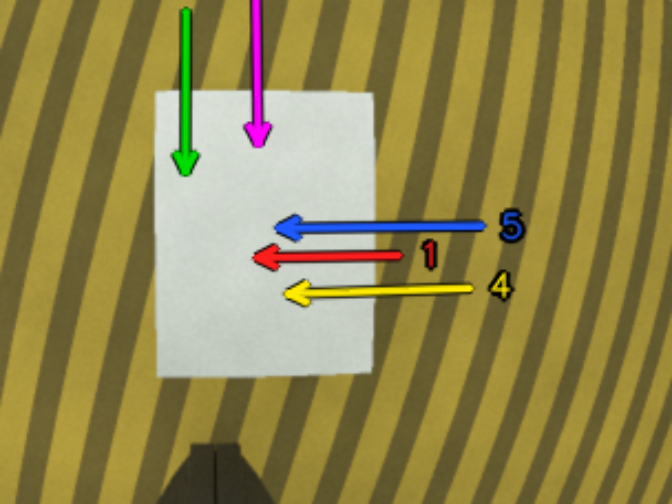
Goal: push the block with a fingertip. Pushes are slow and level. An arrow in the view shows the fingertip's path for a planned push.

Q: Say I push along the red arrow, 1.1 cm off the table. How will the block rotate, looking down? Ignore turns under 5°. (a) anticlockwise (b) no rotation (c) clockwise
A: c

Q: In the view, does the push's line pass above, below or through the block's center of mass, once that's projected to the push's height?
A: Below it

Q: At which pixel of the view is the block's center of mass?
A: (255, 229)
